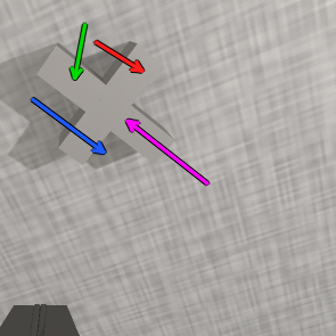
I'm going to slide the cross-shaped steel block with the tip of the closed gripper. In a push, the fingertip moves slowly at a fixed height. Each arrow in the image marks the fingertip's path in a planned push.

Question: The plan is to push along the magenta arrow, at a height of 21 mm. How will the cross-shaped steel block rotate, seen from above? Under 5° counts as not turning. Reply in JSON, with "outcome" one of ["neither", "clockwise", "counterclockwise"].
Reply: {"outcome": "neither"}

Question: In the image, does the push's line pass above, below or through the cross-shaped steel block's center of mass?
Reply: Through it

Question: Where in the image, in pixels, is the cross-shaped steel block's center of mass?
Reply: (106, 103)

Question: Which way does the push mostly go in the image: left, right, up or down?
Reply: left

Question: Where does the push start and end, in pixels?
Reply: From (207, 183) to (127, 121)
